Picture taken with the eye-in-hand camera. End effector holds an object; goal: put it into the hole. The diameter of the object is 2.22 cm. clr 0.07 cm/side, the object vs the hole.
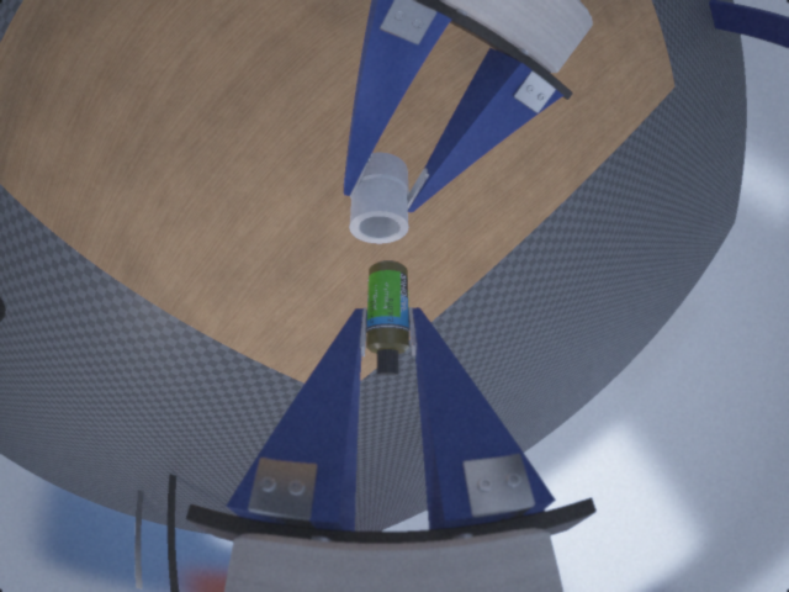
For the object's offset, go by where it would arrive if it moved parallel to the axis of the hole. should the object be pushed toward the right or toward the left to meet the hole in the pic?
toward the left
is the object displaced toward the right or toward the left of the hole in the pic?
toward the right
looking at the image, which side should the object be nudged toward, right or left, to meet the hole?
left
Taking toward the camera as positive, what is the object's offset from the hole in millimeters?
-5.3 mm
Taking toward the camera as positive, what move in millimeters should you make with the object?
5.3 mm
